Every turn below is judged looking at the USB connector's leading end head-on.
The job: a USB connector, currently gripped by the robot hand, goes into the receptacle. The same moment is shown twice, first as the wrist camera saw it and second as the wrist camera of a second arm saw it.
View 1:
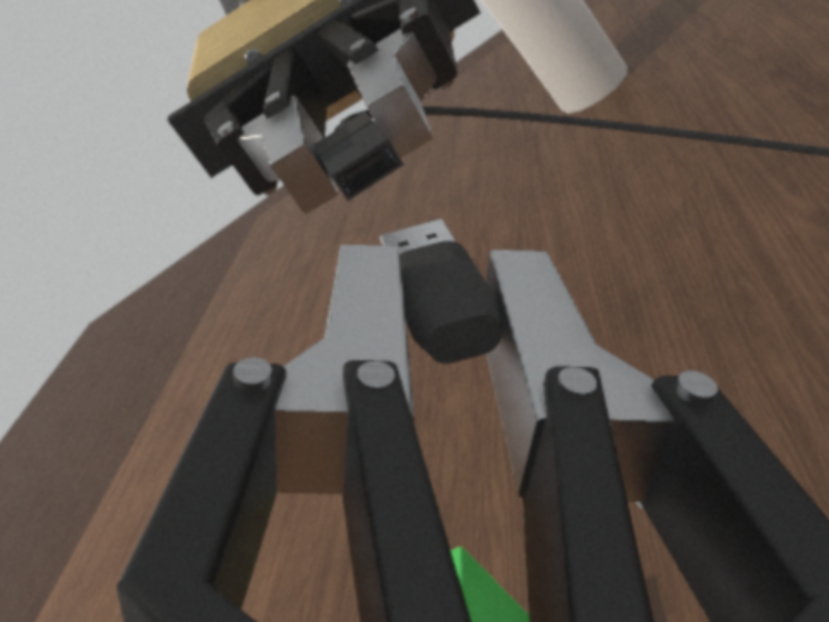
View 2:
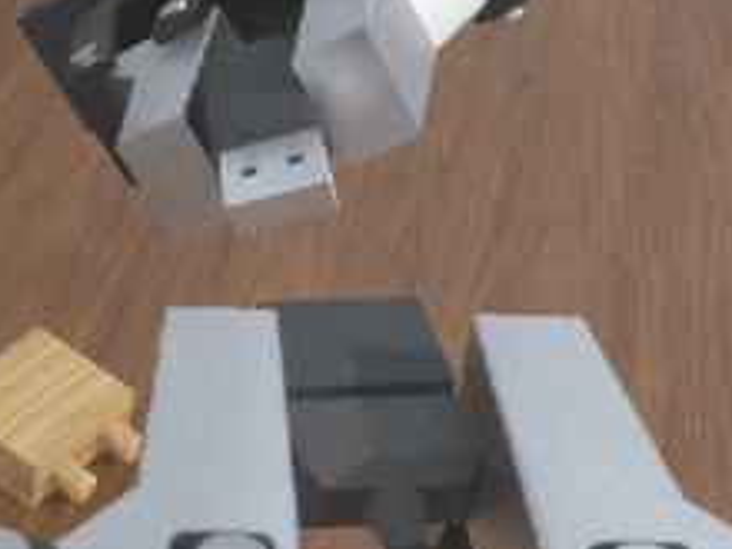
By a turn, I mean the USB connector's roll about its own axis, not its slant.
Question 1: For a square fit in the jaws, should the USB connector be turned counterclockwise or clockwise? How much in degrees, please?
15° counterclockwise
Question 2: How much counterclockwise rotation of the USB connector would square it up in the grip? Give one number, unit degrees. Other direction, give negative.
+15
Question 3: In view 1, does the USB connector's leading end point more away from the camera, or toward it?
away
